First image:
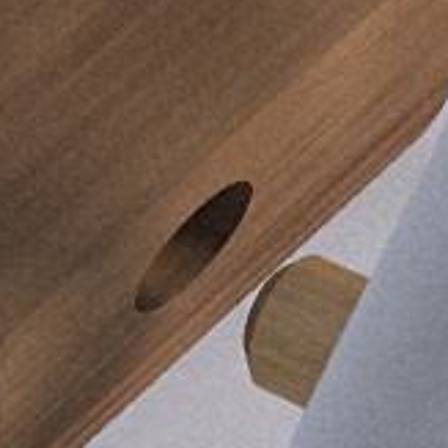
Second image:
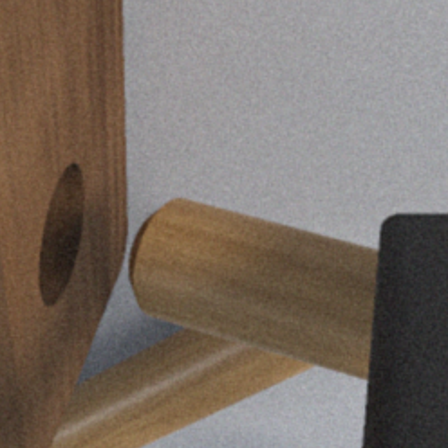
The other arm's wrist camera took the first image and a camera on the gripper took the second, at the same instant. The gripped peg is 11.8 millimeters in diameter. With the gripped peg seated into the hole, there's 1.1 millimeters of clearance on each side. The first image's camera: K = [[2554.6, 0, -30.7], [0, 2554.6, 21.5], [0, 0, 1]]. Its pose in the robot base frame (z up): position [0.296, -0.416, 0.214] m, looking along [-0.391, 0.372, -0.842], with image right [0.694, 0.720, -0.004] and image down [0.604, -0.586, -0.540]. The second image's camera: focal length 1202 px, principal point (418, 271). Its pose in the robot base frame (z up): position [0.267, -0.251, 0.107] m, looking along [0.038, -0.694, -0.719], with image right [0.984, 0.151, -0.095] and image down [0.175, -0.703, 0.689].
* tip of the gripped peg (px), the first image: (271, 313)
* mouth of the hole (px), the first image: (194, 246)
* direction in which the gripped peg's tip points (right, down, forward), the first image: [-0.77, -0.33, 0.55]
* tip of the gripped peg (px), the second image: (151, 252)
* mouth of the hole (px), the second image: (62, 235)
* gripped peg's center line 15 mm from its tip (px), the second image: (292, 292)
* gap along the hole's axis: 8.7 mm
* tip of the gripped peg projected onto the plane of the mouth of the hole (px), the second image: (62, 236)
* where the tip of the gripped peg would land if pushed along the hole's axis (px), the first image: (194, 245)
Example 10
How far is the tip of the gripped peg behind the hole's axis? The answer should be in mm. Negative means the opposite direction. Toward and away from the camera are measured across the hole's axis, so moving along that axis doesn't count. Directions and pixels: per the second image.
-0.2
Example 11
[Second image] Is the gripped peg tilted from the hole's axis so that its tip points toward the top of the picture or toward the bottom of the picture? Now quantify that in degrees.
5 degrees up
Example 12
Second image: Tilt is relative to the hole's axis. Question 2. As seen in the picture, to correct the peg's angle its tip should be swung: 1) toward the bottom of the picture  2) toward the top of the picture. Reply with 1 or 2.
1
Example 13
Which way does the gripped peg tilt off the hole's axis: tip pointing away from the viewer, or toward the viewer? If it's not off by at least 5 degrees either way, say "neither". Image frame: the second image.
away
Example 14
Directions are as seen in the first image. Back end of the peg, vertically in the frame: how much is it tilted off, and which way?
15°, up
